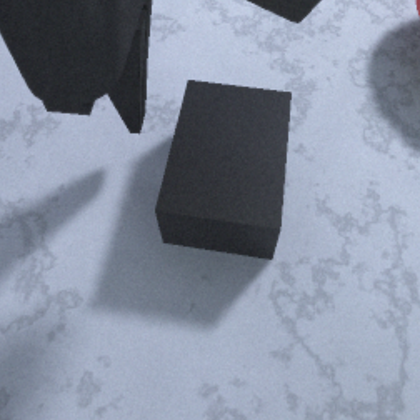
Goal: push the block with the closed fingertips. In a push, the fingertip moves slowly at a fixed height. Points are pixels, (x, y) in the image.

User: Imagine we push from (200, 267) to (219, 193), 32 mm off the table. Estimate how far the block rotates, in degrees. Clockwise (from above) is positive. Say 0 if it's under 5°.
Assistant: 0
